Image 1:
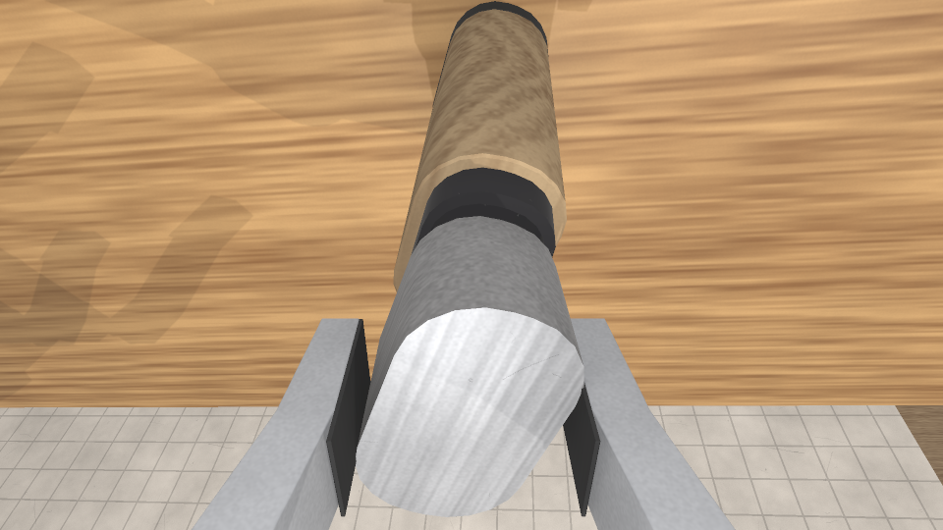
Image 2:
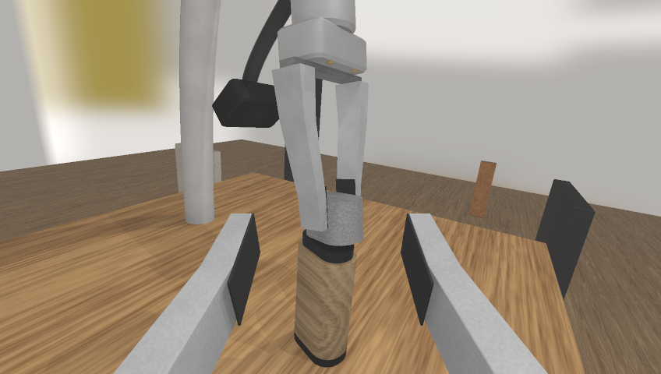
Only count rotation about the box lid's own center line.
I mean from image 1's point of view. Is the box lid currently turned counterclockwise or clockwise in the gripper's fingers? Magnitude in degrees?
21° clockwise

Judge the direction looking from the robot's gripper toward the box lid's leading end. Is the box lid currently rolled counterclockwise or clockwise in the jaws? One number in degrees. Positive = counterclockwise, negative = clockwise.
-21
